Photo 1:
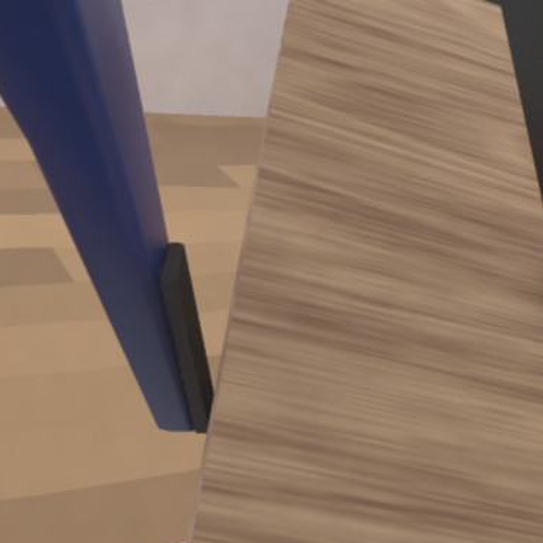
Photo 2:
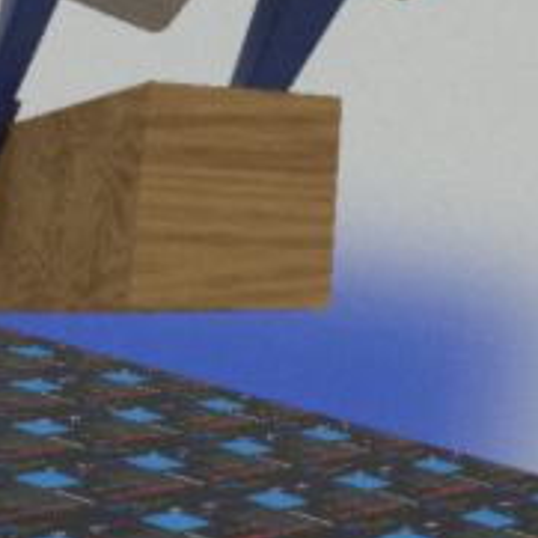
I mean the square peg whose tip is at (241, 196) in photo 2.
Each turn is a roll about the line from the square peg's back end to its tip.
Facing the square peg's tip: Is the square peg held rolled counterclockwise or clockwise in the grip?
Counterclockwise

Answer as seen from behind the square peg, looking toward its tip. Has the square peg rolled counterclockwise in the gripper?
No

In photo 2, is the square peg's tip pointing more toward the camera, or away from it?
Toward
